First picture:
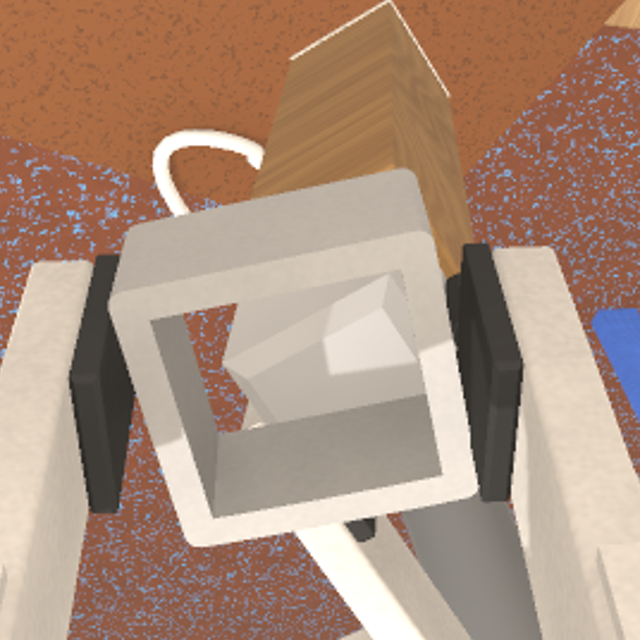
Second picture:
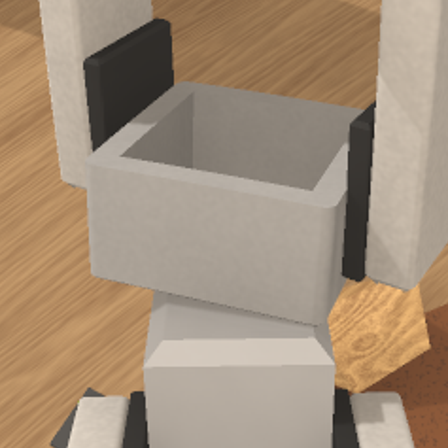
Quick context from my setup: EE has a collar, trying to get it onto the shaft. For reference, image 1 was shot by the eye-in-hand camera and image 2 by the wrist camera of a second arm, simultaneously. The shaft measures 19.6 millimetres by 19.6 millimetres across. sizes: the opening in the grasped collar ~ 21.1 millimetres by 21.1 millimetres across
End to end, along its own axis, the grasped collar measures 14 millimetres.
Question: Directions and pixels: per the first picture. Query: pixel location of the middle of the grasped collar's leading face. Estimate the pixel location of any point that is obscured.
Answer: [299, 323]
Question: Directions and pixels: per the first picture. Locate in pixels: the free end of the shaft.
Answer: [354, 403]
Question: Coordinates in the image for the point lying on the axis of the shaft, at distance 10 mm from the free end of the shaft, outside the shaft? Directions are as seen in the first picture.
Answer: [351, 457]
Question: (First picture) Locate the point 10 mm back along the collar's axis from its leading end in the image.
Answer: [301, 378]
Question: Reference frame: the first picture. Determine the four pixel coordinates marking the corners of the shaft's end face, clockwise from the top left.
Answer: [247, 379], [382, 307], [460, 427], [329, 492]
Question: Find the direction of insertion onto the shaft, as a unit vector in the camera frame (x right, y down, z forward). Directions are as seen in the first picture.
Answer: [0.09, -0.35, 0.93]
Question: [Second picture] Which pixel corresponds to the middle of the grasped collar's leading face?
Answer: [242, 244]
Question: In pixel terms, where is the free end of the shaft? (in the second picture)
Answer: [238, 302]
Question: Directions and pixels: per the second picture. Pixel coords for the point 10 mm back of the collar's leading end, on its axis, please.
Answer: [245, 167]
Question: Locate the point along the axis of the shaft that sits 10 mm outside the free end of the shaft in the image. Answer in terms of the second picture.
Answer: [236, 218]
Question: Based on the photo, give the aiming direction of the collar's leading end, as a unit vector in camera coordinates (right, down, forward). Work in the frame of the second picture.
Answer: [-0.02, 0.82, 0.57]
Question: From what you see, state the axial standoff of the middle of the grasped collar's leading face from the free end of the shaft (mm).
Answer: 1.9 mm
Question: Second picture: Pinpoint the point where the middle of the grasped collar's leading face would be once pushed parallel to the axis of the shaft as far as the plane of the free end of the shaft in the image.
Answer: [242, 258]
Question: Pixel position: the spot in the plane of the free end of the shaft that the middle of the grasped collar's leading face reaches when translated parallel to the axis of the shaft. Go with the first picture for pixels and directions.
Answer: [300, 315]
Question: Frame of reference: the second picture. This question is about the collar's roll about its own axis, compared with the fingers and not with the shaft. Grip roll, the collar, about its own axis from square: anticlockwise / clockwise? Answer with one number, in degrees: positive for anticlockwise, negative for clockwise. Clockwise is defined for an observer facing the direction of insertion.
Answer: 11
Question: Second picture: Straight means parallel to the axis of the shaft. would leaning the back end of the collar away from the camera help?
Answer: yes
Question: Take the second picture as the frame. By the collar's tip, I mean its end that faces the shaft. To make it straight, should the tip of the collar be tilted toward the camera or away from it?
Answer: The tip should be tilted 5° toward the camera.
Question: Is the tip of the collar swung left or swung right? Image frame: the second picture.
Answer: It's swung left.
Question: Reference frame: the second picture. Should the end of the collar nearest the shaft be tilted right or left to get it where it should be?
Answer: right
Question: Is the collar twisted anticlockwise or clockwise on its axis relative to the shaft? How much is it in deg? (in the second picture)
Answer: Clockwise, 20°
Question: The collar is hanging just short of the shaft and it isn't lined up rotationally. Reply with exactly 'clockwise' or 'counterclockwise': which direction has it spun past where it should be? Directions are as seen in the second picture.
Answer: clockwise
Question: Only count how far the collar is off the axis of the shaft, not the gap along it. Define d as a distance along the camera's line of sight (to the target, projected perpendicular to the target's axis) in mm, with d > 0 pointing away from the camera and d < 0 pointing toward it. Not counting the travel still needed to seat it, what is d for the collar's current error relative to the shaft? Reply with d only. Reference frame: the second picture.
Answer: 11.1
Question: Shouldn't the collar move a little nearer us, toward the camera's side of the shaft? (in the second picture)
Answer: Yes
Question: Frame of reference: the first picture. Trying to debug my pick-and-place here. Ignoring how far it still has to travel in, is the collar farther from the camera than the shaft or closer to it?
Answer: Closer
